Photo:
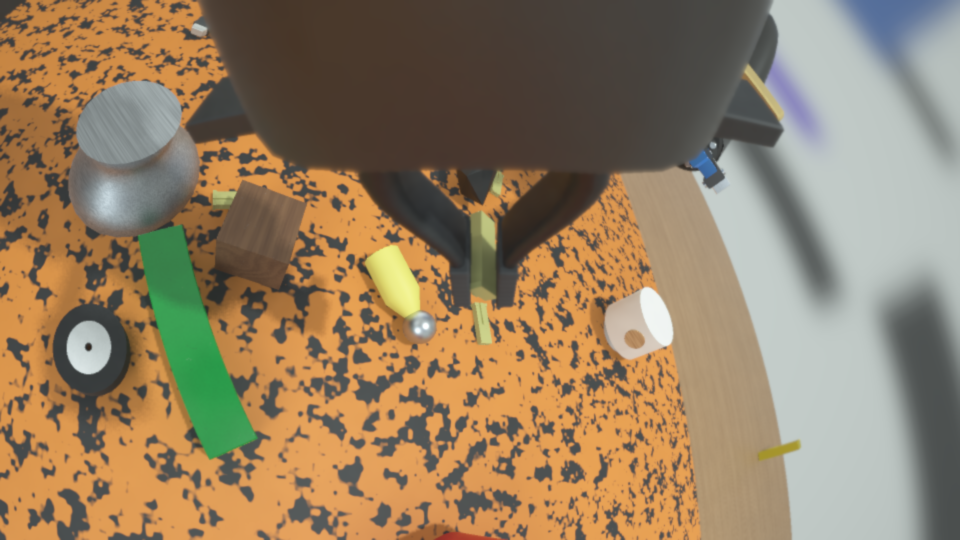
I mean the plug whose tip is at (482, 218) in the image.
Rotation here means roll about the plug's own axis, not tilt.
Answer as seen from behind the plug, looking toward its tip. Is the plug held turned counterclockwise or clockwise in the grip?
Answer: counterclockwise

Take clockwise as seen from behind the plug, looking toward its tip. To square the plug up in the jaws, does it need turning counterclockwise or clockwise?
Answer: clockwise
